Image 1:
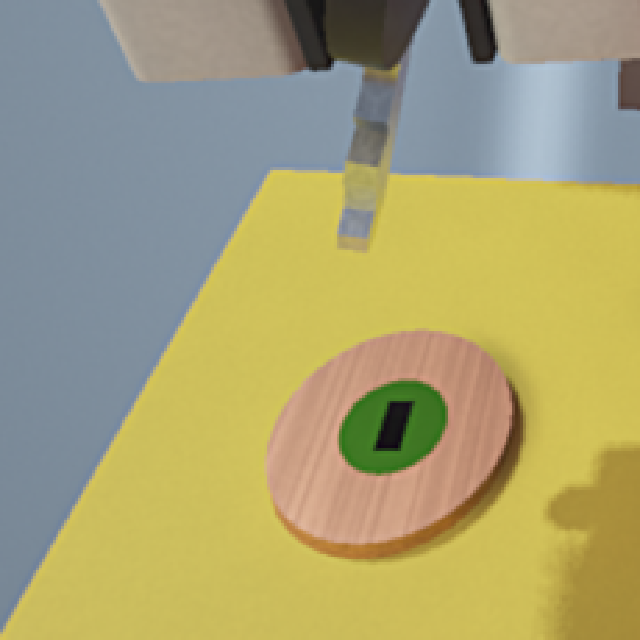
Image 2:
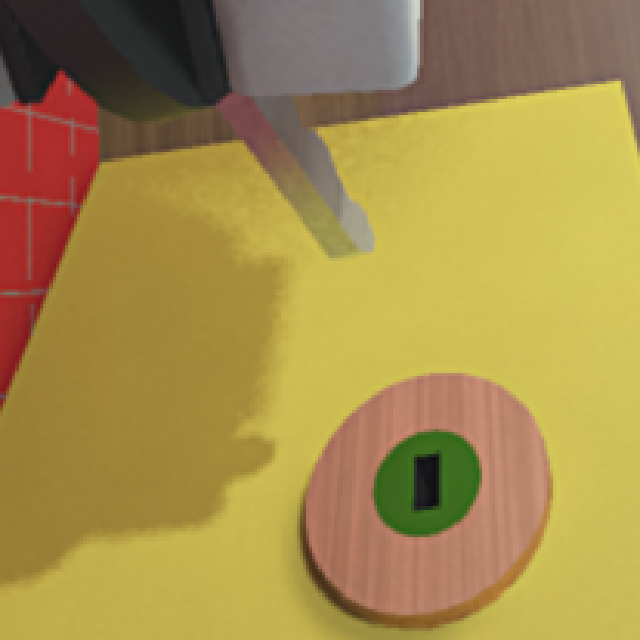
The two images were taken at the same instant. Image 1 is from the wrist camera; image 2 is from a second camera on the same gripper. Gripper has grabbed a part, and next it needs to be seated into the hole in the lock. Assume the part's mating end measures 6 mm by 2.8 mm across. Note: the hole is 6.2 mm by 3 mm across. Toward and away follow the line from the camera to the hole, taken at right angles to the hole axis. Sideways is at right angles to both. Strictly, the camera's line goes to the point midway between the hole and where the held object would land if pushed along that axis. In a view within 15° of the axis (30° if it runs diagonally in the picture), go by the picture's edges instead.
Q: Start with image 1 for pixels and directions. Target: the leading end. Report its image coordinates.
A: (355, 244)
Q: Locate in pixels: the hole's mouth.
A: (394, 425)
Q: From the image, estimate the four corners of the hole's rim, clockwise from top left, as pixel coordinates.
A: (388, 401), (414, 401), (400, 450), (372, 450)
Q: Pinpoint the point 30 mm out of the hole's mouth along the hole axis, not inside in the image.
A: (372, 244)
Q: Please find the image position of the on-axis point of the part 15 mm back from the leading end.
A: (375, 122)
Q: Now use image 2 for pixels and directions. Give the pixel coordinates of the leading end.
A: (360, 247)
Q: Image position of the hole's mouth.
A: (427, 481)
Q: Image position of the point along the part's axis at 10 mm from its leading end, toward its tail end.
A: (312, 178)
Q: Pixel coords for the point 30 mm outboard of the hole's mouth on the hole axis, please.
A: (364, 303)
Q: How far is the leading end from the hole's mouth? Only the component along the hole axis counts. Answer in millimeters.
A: 34 mm
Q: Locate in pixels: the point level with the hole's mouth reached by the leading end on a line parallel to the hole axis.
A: (430, 452)
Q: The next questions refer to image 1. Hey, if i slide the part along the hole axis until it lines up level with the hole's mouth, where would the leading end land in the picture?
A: (383, 452)
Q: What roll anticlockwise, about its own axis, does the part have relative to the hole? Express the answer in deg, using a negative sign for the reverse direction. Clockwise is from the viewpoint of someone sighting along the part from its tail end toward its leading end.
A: 0
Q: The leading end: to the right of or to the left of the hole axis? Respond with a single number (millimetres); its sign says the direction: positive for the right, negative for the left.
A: -1
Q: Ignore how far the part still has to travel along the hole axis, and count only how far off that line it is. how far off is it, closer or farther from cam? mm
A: closer, 3 mm
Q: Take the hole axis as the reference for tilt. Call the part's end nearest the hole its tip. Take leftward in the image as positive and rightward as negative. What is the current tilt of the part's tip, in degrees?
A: 11°
